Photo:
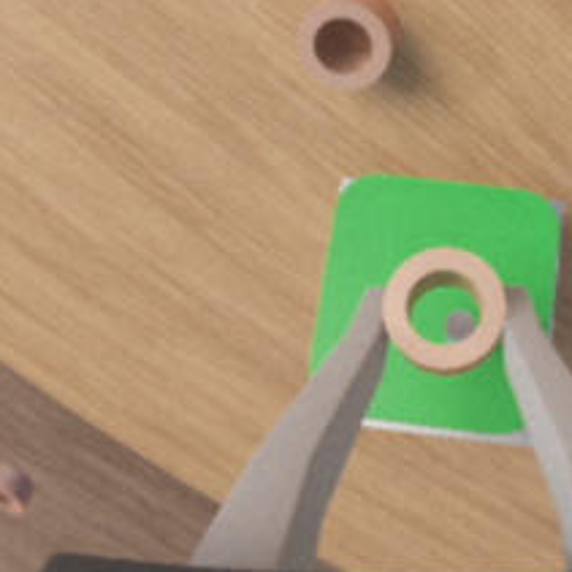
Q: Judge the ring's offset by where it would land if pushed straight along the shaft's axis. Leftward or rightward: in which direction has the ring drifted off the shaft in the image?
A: Leftward

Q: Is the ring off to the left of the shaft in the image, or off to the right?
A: It's off to the left.

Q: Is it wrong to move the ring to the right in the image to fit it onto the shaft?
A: No

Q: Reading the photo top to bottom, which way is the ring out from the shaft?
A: Toward the bottom
